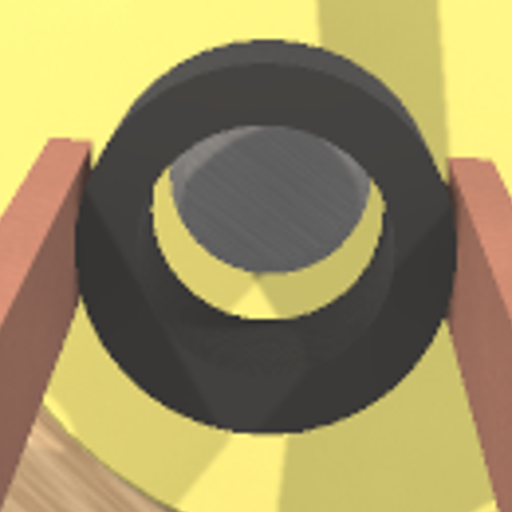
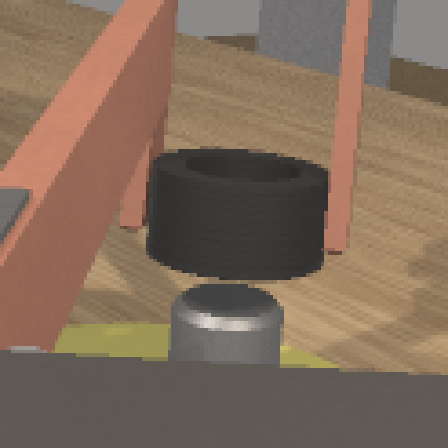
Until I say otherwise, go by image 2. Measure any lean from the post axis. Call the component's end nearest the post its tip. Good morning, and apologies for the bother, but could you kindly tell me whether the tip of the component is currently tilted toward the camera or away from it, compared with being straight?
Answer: Toward
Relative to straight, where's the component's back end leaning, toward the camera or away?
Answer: It's leaning away from the camera.
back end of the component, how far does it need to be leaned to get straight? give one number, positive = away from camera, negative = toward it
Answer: -3°
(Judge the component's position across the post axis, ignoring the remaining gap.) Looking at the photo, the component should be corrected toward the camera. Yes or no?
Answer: Yes
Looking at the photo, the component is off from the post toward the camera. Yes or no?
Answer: No
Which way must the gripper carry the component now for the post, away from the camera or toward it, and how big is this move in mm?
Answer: Toward the camera, 2.1 mm.
